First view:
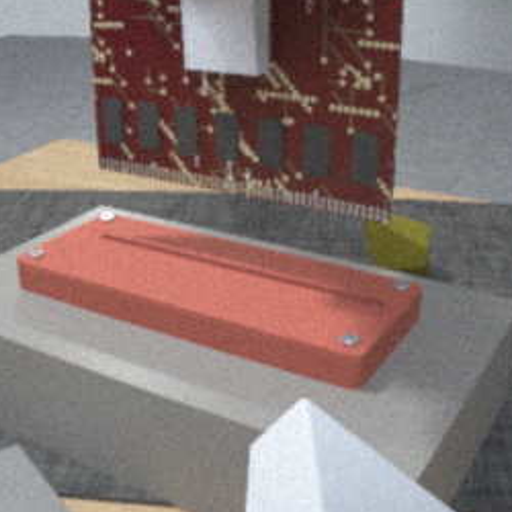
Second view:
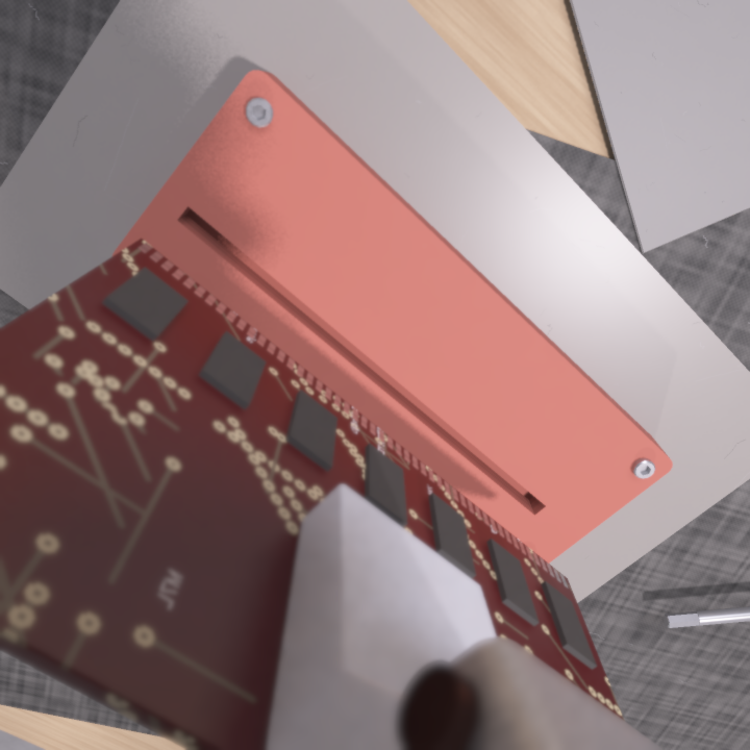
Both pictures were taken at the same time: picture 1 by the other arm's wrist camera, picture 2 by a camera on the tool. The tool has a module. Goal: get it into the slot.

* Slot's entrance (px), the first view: (229, 266)
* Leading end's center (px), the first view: (230, 192)
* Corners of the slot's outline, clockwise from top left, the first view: (100, 237), (107, 234), (384, 301), (379, 306)
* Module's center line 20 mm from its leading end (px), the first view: (229, 125)
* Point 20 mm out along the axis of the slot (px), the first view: (227, 204)
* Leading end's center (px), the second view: (379, 432)
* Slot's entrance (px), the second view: (381, 378)
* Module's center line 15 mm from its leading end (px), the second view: (380, 482)
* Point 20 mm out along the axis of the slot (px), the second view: (382, 424)
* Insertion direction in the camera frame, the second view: [0.00, -0.42, 0.91]
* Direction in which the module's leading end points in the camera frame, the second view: [0.00, -0.42, 0.91]
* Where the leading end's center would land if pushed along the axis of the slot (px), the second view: (378, 375)
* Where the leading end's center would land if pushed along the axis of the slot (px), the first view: (231, 267)
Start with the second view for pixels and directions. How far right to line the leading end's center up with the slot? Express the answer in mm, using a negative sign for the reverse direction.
0.6
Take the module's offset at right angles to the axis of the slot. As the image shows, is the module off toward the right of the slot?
No
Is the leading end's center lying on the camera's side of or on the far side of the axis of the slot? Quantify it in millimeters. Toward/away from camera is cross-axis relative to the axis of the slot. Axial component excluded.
0.7 mm to the camera's side
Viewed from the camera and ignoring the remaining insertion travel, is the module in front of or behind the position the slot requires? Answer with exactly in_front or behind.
in_front
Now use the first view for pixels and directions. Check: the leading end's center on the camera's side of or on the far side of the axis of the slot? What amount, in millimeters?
0.5 mm to the camera's side
